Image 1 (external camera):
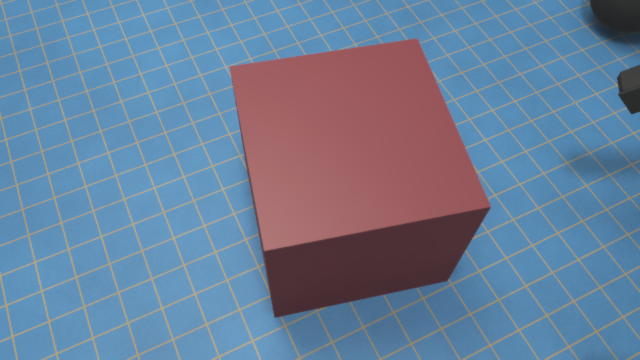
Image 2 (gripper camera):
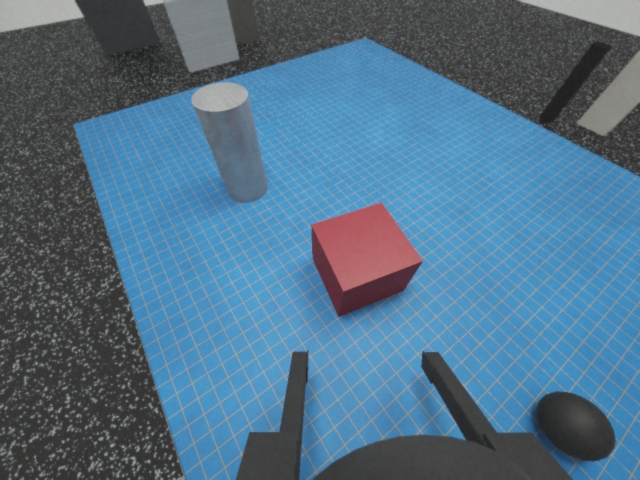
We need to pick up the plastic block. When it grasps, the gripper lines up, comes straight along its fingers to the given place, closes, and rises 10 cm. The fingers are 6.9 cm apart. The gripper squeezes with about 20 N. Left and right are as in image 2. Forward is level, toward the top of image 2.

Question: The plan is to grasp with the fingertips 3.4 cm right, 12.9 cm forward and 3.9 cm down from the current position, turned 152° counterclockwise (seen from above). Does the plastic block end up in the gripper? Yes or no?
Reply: No
